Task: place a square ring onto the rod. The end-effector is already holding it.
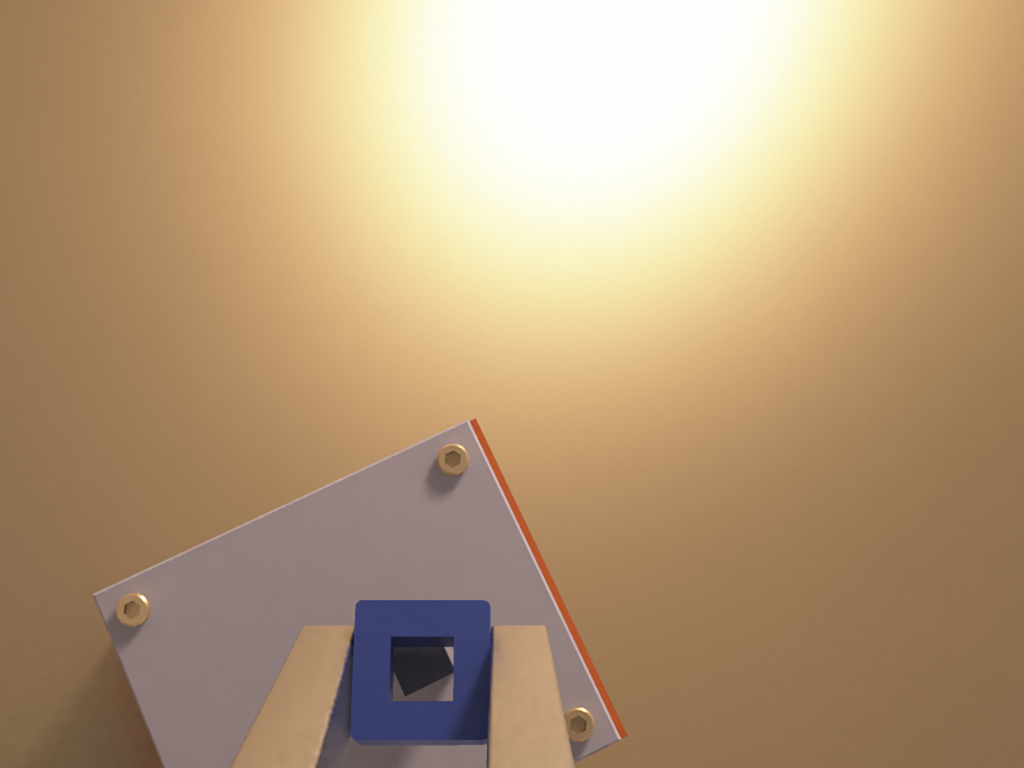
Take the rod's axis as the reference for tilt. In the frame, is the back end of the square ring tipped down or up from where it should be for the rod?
up
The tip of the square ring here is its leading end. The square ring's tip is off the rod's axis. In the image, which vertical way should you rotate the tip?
Up
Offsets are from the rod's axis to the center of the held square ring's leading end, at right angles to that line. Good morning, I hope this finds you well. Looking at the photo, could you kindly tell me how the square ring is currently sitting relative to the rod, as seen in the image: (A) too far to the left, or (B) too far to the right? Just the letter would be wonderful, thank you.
B
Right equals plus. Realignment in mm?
-1 mm
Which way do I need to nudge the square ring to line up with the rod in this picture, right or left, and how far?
Left, 1 mm
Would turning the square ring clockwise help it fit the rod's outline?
No.
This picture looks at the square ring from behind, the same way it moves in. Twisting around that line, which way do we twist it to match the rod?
Counterclockwise.
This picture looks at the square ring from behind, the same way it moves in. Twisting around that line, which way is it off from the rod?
Clockwise.
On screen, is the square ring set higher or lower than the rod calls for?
lower
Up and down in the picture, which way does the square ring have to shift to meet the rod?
Up
